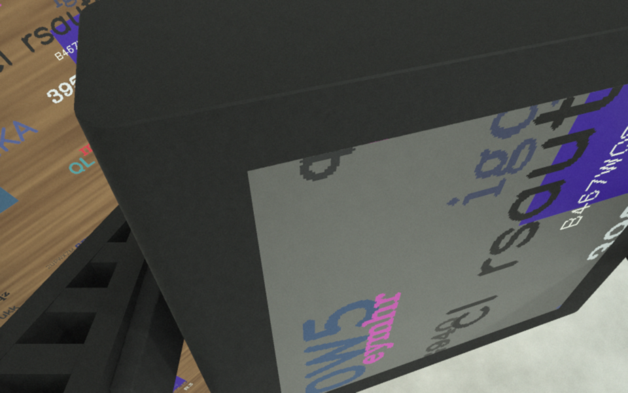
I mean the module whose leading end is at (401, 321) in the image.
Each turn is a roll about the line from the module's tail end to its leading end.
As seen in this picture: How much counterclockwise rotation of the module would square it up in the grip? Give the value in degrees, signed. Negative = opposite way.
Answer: -19
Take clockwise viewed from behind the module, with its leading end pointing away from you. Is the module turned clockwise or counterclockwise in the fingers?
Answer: counterclockwise
